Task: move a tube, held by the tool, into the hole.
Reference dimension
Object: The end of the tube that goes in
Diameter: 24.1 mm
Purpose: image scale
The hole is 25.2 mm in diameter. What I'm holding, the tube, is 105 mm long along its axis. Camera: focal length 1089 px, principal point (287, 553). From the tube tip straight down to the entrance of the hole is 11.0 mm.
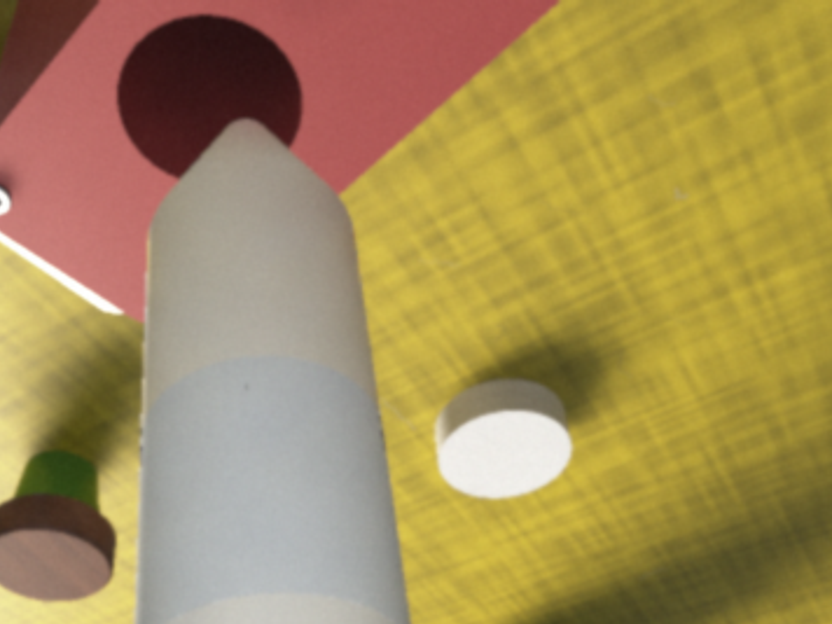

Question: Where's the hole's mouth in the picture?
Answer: (210, 105)

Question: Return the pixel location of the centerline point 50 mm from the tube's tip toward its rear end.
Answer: (261, 429)

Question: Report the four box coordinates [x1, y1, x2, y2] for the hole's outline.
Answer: [116, 14, 302, 185]

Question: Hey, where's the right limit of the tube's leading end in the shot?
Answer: (269, 142)

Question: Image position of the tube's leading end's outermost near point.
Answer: (247, 119)

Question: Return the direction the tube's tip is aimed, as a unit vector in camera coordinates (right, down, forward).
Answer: [-0.05, -0.81, 0.59]

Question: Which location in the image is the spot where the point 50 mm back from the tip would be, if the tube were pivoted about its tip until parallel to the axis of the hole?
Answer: (234, 430)

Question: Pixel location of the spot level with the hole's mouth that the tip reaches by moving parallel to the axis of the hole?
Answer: (247, 92)

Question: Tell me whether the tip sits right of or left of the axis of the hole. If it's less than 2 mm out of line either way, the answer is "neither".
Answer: Right

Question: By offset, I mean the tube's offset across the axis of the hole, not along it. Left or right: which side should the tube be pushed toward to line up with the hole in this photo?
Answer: left

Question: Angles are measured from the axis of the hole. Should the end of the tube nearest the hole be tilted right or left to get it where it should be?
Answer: right

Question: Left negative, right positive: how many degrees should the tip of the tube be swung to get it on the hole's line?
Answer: 3°

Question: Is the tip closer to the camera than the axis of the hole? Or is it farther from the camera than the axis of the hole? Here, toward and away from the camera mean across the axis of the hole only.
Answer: Closer

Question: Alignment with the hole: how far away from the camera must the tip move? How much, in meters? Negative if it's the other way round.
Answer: 0.002

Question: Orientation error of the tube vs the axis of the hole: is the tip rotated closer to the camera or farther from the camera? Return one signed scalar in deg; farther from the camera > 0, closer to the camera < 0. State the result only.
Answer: 0

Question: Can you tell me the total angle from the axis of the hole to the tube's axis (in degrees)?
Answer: 3°

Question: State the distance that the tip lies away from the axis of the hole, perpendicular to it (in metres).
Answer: 0.005 m
